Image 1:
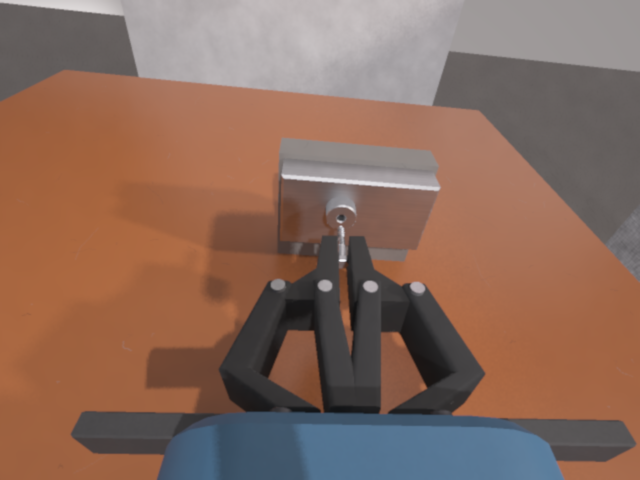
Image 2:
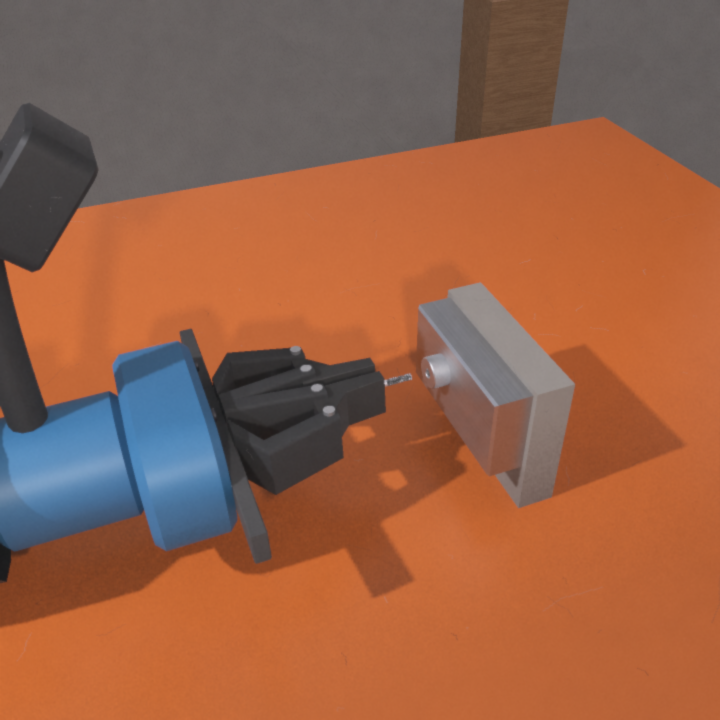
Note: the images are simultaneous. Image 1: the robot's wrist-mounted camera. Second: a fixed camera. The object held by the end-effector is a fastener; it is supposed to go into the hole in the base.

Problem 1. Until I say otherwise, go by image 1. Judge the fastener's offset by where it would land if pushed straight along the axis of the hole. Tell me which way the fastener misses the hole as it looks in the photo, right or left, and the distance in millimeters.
Left, 1 millimeter
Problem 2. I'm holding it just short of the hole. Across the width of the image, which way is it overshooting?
To the left.
